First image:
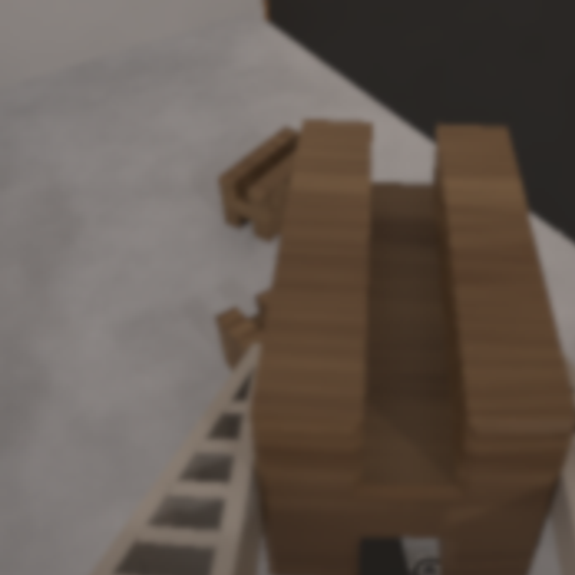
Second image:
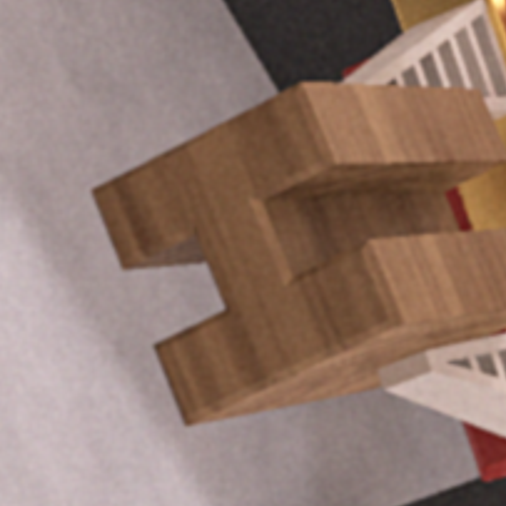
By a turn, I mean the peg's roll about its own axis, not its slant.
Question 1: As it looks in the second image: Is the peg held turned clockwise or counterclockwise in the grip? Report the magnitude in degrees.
counterclockwise, 4 deg
